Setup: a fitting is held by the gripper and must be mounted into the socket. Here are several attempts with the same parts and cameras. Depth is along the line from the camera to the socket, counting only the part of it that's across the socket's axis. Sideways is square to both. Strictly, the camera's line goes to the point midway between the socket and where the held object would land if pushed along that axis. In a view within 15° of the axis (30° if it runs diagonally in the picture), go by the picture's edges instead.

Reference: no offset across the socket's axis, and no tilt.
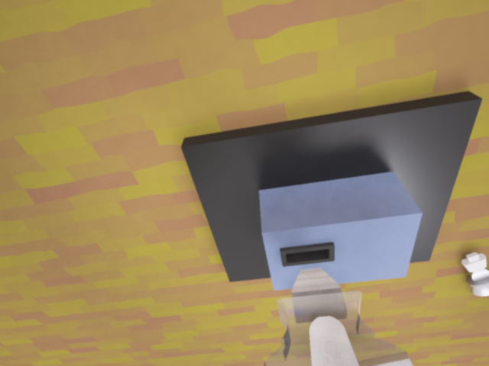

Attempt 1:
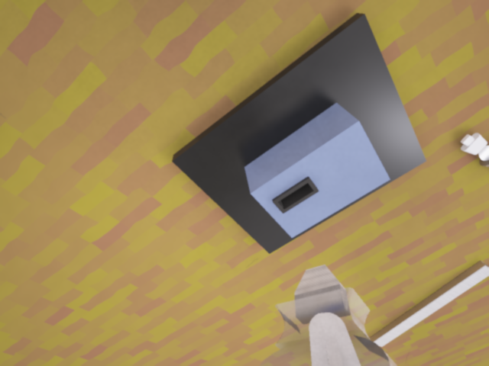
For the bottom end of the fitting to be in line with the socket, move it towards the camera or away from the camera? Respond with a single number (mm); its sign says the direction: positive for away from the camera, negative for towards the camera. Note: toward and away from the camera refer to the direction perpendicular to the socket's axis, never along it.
-3.9
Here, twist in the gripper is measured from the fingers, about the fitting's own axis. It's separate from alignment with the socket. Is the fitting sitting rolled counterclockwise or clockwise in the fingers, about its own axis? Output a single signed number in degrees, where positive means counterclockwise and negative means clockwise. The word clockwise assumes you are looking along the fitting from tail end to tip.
24

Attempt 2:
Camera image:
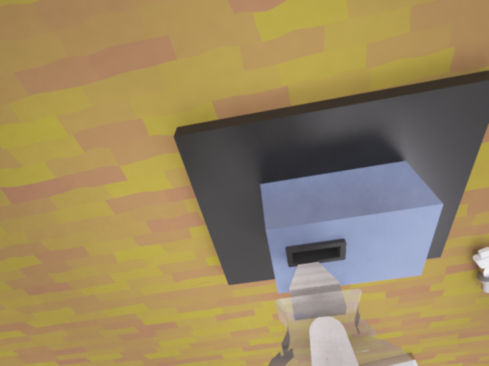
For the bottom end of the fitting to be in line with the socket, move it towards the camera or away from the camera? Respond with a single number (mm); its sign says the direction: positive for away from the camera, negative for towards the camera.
-4.9
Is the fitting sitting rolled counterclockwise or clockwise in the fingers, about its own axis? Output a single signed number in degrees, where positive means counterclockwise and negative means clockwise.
0
